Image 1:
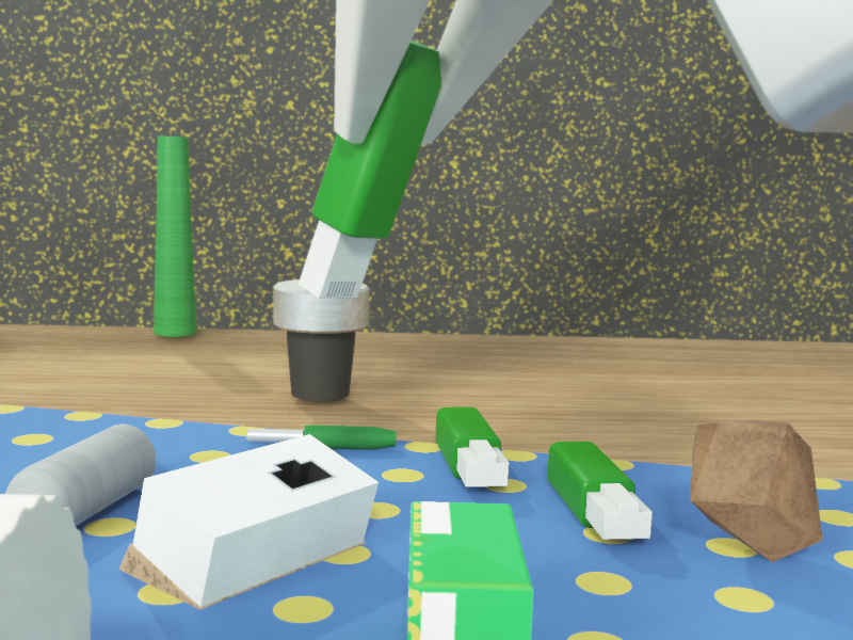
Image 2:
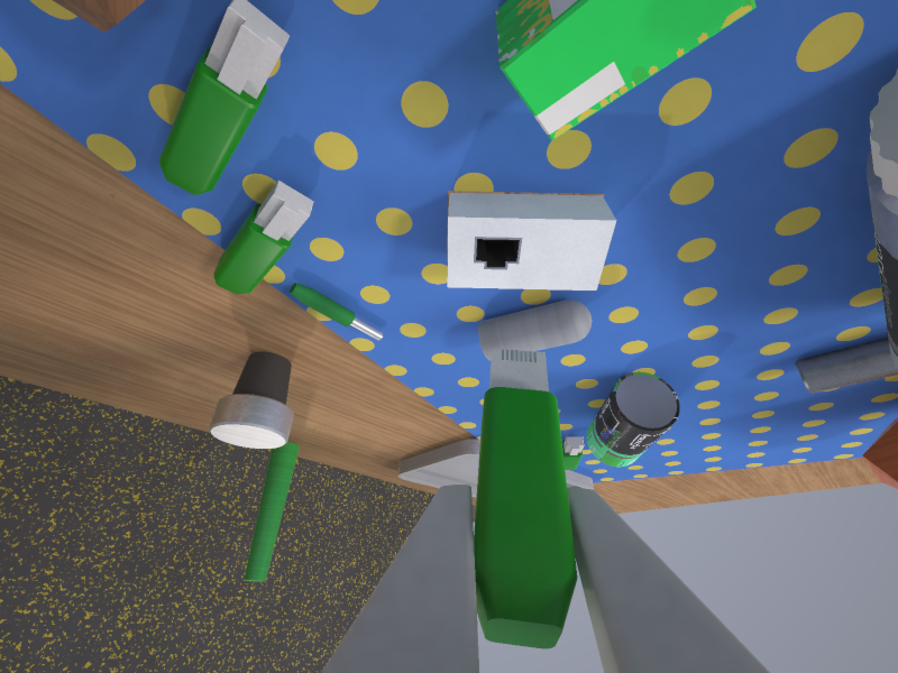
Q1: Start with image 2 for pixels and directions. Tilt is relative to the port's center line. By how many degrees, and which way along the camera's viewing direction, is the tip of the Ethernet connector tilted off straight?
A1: 4° away from the camera
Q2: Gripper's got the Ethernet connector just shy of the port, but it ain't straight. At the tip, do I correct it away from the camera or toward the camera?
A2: Toward
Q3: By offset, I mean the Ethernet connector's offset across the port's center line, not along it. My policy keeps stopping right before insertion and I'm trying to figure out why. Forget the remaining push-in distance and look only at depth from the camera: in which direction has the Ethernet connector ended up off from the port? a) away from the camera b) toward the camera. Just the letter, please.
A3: a
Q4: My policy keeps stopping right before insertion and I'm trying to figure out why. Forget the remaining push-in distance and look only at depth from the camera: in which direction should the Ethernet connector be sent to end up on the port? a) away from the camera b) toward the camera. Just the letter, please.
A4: b
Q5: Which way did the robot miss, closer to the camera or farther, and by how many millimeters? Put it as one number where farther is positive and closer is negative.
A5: +3.0 mm
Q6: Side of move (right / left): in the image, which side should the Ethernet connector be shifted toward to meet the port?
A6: Left
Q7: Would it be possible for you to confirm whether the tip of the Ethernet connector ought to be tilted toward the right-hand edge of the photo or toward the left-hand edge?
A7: It ought to be tilted toward the left-hand edge.
